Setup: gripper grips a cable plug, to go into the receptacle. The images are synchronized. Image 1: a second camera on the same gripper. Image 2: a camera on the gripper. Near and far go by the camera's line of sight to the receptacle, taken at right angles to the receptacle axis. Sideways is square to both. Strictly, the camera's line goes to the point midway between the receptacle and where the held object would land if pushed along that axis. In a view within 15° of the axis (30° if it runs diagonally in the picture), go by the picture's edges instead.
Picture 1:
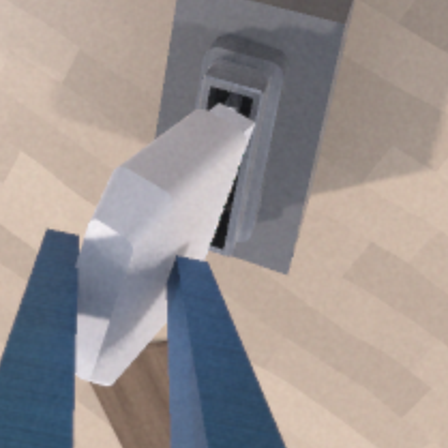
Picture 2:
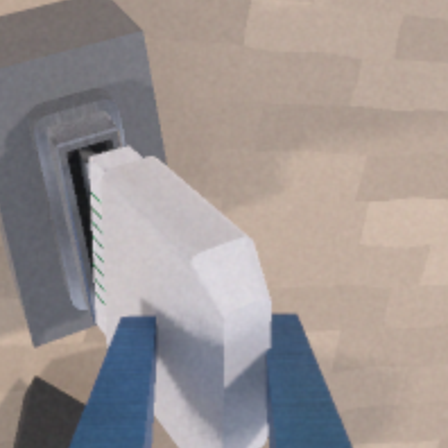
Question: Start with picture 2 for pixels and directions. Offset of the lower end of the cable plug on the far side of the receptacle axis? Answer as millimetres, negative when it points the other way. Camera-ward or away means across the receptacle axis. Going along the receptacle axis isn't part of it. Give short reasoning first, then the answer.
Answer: Picture 2: leading end at (111, 235), receptacle at (106, 229)
Picture 1: leading end at (210, 187), receptacle at (217, 170)
Let g be the gap along the axis, d the offset away from picture 2's camera, and s the offset to the right in picture 2
s ≈ 0.2 mm
In picture 2 it looks 1.2 mm out along the axis: 0.53 g + 0.85 d = 1.2
In picture 1 it looks 3.1 mm out along the axis: 0.56 g - 0.74 d + 0.37 s = 3.1
Solving: g = 4.0 mm, d = -1.1 mm
Answer: -1.1
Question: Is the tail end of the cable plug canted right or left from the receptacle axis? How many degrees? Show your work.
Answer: Leading end at (111, 235)
30 mm back along its center line: (213, 345)
If it were straight, that would be at (171, 348)
The difference has a component of 38.4 px right
At about 7.87 px/mm, that's 38.4 / 7.87 = 4.9 mm
Its tail end leans asin(4.9 / 30) = 9° that way, so its leading end points left
Answer: 9° right
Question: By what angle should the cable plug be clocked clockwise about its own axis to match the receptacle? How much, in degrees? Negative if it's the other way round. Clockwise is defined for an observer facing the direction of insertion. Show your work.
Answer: Across its leading end, its midline runs from (92, 242) to (130, 229)
Matched to the receptacle, that would run from (92, 244) to (130, 226)
So it's rolled about 7° clockwise
Answer: -7
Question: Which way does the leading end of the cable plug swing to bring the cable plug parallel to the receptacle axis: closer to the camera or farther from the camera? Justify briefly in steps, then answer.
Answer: If it were straight, the cable plug would be seen about 33° from end-on
It's seen about 41° from end-on
Its tail end leans 41 - 33 = 8° farther from the camera, so its leading end points closer to the camera
Answer: Farther
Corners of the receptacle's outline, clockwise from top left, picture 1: (210, 85), (253, 97), (223, 250), (183, 236)
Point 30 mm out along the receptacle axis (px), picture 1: (164, 279)
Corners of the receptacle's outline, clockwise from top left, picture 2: (65, 152), (112, 138), (144, 301), (101, 316)
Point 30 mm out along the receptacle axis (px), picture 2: (163, 337)
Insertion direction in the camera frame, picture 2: [-0.36, -0.24, 0.90]
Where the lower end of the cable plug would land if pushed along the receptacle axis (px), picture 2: (105, 223)
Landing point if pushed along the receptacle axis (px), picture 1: (216, 175)
